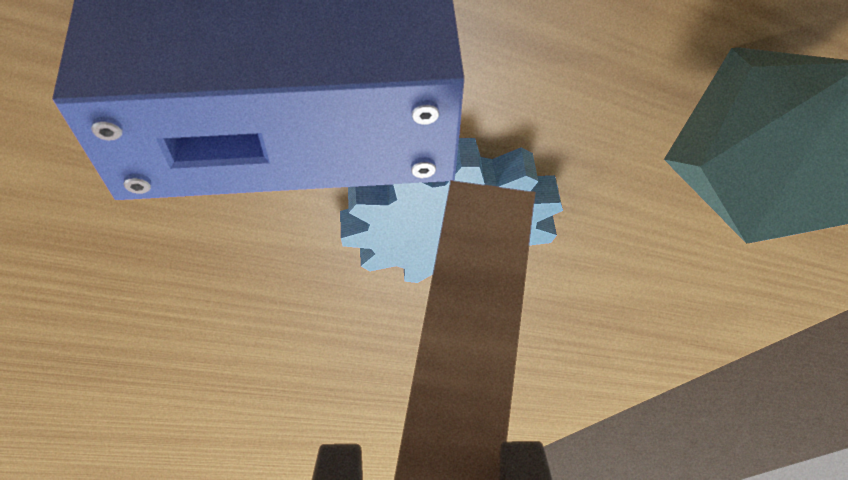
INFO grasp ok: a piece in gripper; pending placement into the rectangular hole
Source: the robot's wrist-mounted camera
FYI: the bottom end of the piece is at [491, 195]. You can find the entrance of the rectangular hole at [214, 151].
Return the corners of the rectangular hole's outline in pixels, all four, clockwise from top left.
[162, 141], [257, 136], [264, 160], [173, 165]
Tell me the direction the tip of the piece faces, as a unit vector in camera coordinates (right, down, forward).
[0.17, -0.84, 0.51]
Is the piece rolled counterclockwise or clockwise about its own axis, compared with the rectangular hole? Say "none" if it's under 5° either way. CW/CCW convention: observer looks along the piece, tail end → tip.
none
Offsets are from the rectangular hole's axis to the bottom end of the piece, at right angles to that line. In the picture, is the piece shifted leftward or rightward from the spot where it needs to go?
It's shifted rightward.
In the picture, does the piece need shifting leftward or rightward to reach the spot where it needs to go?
It needs shifting leftward.
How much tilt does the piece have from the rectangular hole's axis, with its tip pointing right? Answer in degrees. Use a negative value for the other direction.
+15
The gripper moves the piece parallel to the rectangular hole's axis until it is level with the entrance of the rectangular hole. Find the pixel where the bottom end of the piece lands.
[483, 141]
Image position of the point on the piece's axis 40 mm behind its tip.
[450, 463]
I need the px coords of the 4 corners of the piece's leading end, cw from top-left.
[450, 179], [535, 191], [531, 209], [449, 198]
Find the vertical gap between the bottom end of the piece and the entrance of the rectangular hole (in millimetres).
10.0 mm
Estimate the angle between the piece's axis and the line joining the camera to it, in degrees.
55°
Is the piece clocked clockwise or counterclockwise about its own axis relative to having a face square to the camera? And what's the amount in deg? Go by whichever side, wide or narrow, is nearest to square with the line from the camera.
0°
